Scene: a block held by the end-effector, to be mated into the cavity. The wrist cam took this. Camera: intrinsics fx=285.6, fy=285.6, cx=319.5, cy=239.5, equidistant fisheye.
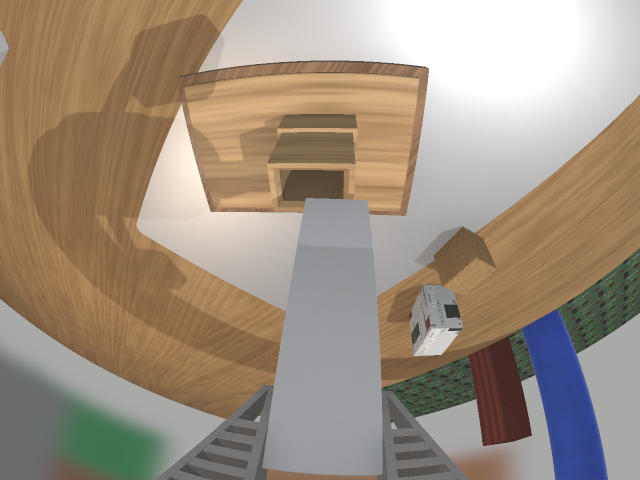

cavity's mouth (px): (311, 188)
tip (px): (336, 212)
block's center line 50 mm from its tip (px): (330, 332)
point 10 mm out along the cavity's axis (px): (309, 204)
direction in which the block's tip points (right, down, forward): [0.07, -0.68, 0.73]
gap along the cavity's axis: 5.3 mm
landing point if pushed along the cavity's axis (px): (336, 204)

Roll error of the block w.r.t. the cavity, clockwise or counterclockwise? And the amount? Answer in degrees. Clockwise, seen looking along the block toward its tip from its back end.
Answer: clockwise, 1°

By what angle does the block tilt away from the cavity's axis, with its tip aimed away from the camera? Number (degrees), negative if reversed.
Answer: 0

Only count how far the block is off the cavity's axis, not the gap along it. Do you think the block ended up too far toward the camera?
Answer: No

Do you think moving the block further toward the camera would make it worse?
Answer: No

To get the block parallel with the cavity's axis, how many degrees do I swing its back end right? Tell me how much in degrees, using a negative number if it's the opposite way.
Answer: 0
